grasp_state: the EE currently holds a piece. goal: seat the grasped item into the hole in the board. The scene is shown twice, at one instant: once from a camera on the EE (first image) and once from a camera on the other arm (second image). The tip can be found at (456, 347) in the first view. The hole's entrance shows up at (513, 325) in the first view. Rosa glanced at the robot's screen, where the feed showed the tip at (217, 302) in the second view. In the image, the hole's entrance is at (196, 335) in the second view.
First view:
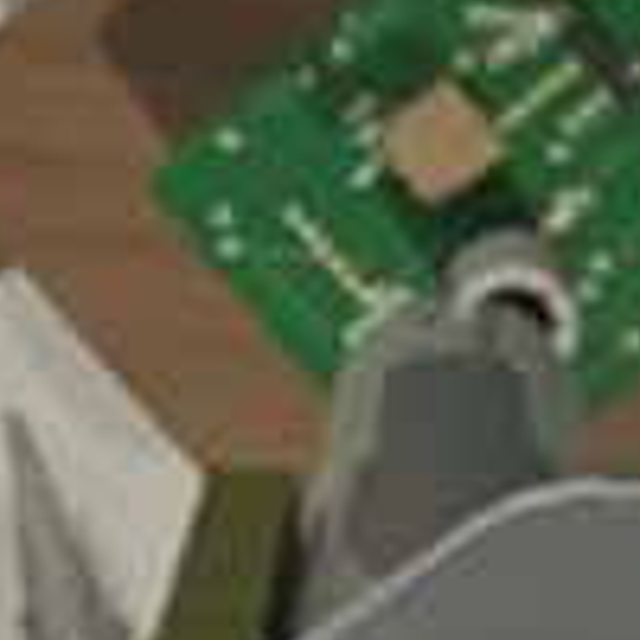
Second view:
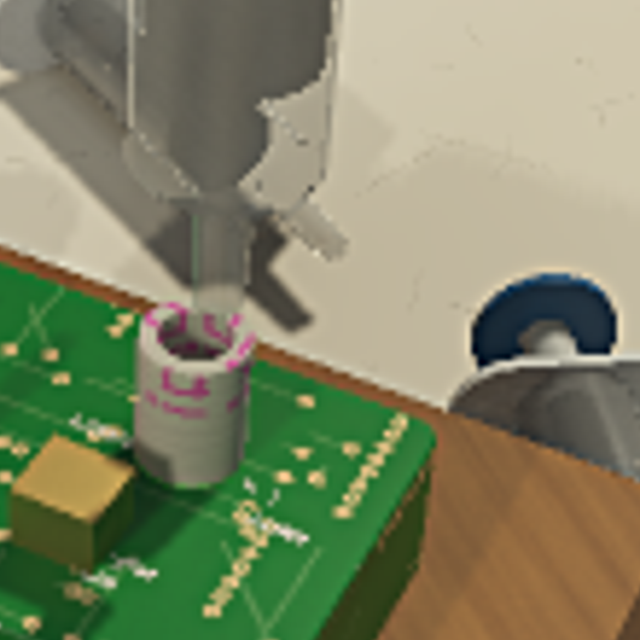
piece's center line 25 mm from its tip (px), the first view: (456, 457)
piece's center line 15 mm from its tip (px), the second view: (226, 158)
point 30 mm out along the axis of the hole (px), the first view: (527, 449)
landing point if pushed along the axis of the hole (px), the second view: (212, 369)
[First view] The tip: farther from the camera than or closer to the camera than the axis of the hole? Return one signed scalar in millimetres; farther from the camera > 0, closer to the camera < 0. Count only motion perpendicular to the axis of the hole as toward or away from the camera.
-0.6
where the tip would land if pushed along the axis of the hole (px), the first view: (456, 320)
